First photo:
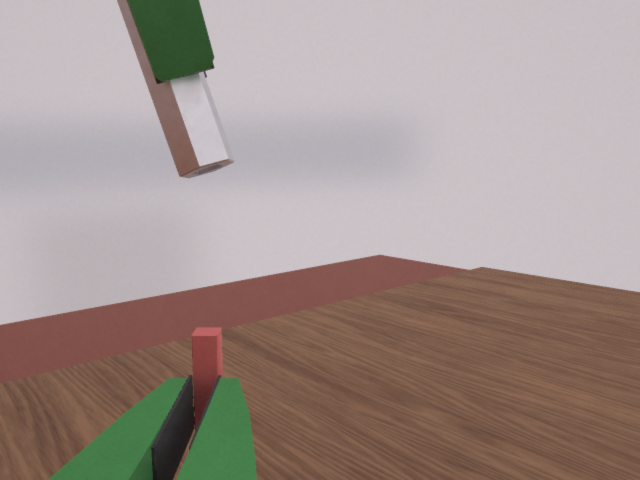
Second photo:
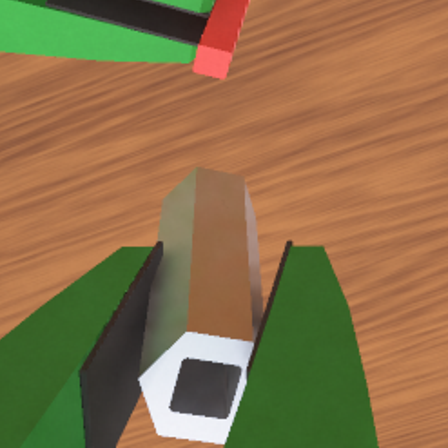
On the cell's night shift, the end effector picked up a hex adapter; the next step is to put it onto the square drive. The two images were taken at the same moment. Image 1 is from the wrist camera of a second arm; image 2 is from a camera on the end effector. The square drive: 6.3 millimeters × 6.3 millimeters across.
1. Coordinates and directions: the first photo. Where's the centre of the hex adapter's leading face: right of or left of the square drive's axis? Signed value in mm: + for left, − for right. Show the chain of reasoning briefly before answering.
Leading end at (207, 169), square drive at (206, 331)
Gap along the axis ≈ 39.4 mm
Pushed straight on, it lands at (212, 322)
Its miss has a component of 6.4 px right
Scale that way ≈ 4.04 px/mm
Offset = 6.4 / 4.04 = 1.6 mm
Answer: -1.6
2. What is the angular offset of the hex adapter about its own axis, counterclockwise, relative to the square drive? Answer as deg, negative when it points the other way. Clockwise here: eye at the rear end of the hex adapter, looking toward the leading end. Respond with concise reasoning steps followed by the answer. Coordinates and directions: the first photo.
Across its leading end, its midline runs from (184, 178) to (232, 161)
Matched to the square drive, that would run from (183, 178) to (232, 161)
So it's rolled about 2° clockwise
Answer: -2
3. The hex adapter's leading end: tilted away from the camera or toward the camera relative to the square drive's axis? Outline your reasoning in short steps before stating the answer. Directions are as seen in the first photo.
If it were straight, the hex adapter would be seen about 88° from end-on
It's seen about 98° from end-on
Its rear end leans 98 - 88 = 10° away from the camera, so its leading end points toward the camera
Answer: toward
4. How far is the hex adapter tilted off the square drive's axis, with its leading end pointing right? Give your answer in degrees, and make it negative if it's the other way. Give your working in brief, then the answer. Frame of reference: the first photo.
Leading end at (207, 169)
20 mm back along its center line: (180, 92)
If it were straight, that would be at (205, 86)
The difference has a component of 24.9 px left
At about 4.19 px/mm, that's 24.9 / 4.19 = 5.9 mm
Its rear end leans asin(5.9 / 20) = 17° that way, so its leading end points right
Answer: +17
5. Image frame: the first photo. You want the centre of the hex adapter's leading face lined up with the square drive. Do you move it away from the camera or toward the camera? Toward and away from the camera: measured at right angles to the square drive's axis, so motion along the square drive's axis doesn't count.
toward
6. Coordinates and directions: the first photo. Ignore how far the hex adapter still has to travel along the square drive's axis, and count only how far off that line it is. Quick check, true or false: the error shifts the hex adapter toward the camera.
False
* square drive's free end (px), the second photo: (211, 62)
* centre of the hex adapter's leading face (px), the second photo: (209, 208)
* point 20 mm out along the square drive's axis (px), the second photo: (190, 124)
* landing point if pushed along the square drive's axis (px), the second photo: (248, 72)
